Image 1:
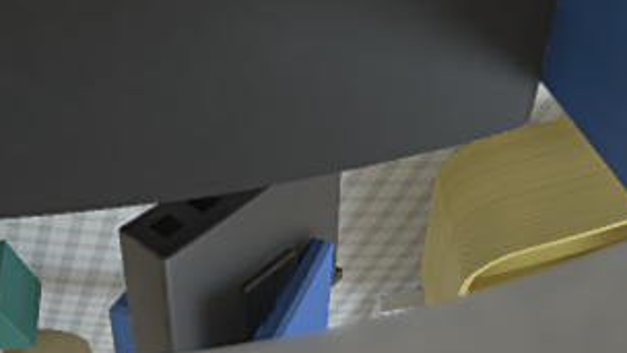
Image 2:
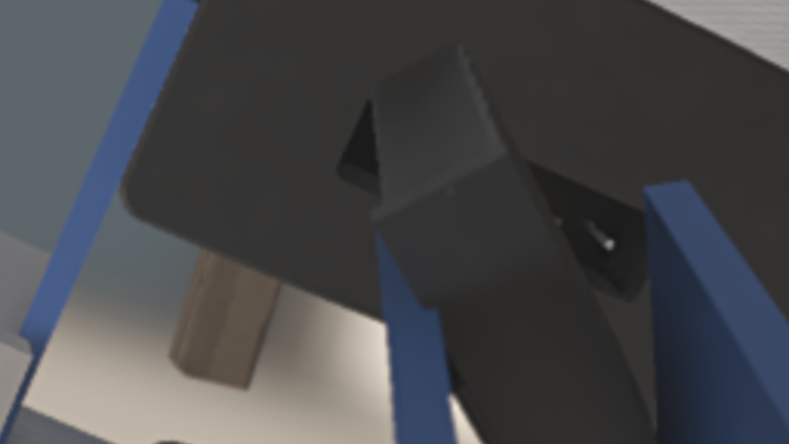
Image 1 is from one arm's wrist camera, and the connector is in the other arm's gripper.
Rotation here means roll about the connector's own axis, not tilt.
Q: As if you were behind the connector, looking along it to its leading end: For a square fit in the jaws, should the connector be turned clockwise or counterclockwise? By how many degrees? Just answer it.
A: 20° clockwise
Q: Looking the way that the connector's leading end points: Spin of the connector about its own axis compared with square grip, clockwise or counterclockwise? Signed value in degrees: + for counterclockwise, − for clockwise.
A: 20
